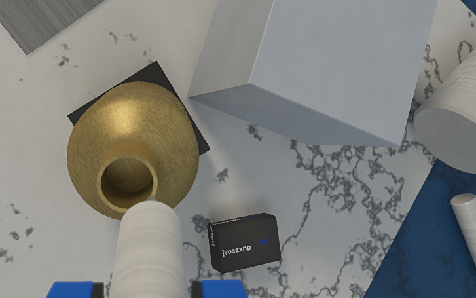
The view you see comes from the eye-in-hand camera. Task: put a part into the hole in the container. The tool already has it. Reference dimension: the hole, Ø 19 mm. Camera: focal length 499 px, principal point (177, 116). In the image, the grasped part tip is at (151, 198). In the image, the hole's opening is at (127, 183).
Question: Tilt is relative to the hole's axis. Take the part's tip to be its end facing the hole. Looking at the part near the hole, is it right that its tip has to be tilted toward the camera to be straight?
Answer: No
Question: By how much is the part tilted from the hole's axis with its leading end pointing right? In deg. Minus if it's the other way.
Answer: -1
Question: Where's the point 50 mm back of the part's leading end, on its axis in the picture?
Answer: (149, 285)
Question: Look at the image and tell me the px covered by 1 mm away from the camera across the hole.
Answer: 2.7
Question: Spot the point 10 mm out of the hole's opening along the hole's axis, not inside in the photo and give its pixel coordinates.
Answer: (125, 191)
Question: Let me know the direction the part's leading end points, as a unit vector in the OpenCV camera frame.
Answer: [-0.04, -0.24, 0.97]
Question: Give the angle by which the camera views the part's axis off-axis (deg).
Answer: 23°
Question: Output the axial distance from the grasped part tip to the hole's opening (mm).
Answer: 16 mm
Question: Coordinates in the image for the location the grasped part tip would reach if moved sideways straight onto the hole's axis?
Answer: (123, 196)
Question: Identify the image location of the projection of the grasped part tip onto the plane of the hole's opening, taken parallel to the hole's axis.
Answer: (152, 185)
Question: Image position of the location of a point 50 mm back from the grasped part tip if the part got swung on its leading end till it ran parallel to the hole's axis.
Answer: (147, 264)
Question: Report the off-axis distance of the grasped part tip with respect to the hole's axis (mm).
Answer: 9 mm
